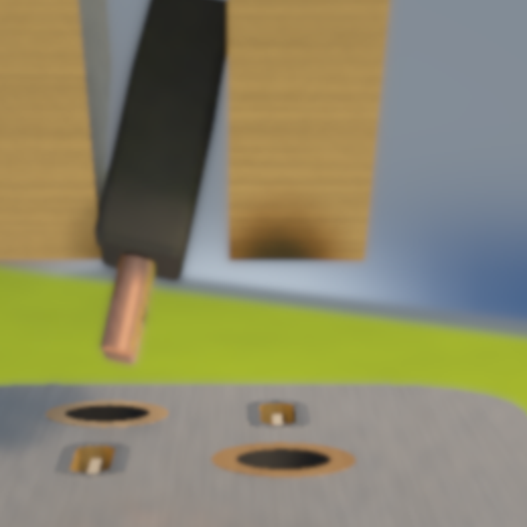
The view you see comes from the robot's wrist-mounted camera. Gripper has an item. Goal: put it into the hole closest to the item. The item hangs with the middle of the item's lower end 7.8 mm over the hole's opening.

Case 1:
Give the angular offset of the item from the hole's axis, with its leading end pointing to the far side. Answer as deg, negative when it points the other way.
-15
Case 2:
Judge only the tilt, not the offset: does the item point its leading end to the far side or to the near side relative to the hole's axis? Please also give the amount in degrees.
15 degrees to the near side
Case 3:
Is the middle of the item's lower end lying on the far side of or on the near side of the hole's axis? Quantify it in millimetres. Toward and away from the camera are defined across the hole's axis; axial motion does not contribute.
1.8 mm to the near side
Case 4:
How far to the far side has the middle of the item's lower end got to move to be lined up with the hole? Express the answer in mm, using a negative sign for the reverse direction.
1.8
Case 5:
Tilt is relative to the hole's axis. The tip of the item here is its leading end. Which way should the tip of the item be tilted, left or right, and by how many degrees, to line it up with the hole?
Right, 13 degrees
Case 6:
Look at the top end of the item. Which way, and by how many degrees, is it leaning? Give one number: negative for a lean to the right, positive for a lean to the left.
-13°
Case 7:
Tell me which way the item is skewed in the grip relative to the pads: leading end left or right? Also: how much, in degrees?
12 degrees left
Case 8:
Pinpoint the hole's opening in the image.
(93, 459)
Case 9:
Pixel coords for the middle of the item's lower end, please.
(117, 357)
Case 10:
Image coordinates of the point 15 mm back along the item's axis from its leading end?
(162, 153)
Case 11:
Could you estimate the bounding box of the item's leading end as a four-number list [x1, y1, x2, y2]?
[98, 349, 135, 365]
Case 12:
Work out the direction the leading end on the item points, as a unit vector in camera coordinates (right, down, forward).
[-0.21, 0.98, -0.07]
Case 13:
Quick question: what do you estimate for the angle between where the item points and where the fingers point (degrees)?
60
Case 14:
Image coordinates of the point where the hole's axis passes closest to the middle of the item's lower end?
(91, 353)
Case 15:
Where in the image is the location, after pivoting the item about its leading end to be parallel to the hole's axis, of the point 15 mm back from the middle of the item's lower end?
(115, 144)
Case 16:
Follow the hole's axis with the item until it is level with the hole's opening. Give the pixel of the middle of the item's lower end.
(119, 464)
